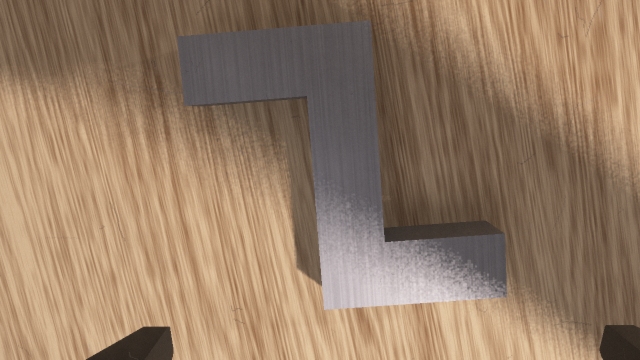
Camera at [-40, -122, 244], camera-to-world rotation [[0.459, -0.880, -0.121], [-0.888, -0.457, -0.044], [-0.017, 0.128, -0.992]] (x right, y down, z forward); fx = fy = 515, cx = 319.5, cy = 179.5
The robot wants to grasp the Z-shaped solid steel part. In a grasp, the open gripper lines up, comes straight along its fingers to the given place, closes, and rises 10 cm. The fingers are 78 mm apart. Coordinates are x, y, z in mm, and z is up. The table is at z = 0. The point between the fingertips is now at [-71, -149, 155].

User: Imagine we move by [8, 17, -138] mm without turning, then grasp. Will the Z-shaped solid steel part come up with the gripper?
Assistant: Yes.

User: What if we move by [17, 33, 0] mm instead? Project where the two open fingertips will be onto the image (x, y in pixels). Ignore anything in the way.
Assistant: [46, 176] and [491, 172]

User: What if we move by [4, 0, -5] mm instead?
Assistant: [189, 307] and [599, 305]
